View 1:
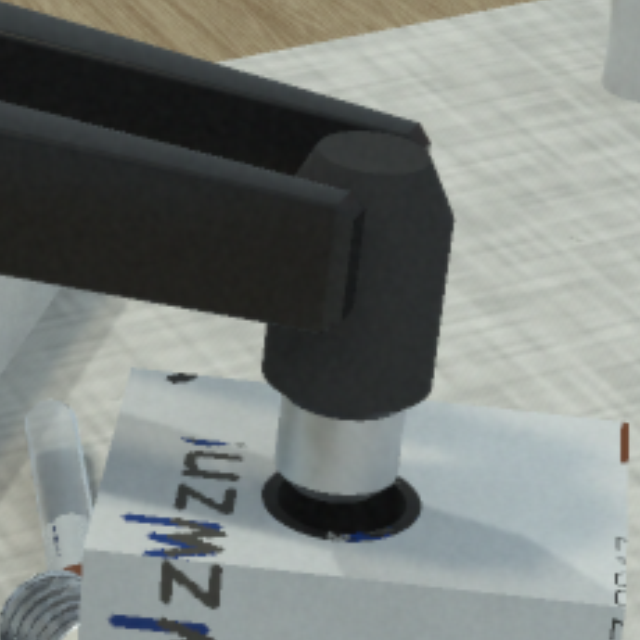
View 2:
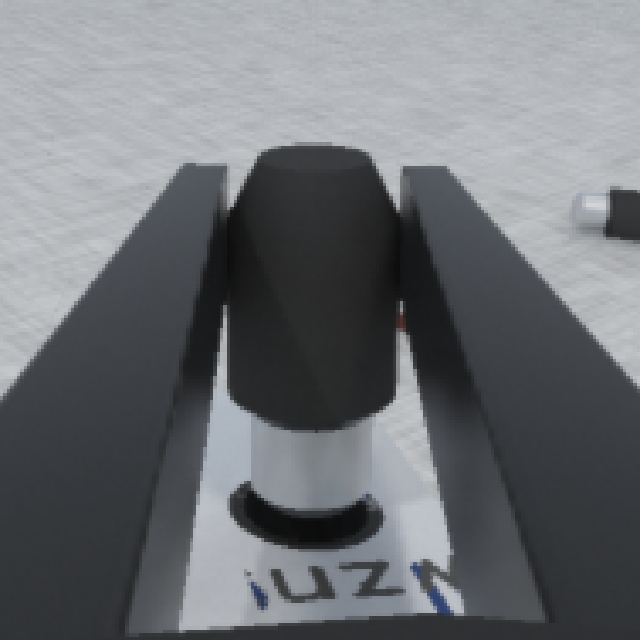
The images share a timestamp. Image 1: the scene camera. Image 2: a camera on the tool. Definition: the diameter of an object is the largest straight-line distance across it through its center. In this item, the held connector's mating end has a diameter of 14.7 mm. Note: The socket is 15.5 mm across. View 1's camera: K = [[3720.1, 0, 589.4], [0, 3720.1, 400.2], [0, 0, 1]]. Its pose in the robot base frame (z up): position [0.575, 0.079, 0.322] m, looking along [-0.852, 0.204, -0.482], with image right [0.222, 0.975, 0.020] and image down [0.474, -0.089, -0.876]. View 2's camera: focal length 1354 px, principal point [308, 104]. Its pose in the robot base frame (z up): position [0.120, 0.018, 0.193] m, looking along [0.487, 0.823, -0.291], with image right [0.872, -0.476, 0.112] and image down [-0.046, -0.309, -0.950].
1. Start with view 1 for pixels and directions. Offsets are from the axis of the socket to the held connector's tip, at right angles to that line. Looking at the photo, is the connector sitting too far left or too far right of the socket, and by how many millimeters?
Too far left, 1.1 mm

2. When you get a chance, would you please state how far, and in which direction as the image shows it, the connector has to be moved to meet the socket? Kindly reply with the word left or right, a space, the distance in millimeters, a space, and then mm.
right 1.1 mm

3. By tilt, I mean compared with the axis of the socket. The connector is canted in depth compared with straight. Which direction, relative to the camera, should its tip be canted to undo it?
Away from the camera

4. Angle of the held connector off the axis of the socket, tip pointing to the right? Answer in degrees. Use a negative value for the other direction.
-1

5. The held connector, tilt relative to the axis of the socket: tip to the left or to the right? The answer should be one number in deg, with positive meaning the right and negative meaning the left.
-1

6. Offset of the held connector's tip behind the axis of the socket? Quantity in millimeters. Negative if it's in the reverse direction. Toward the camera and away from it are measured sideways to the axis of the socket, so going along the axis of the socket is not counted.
-0.1
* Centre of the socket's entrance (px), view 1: [341, 500]
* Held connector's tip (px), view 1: [333, 483]
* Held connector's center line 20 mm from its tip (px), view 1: [352, 329]
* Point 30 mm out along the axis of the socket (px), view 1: [363, 276]
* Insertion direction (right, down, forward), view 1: [-0.12, 0.87, 0.48]
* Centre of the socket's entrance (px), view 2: [306, 509]
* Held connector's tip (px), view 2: [310, 496]
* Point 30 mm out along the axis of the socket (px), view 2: [328, 275]
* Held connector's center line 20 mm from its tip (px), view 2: [312, 340]
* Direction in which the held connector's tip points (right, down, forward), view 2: [-0.01, 0.98, 0.20]
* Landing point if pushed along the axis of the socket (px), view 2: [309, 513]
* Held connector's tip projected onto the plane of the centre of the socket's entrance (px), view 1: [332, 499]
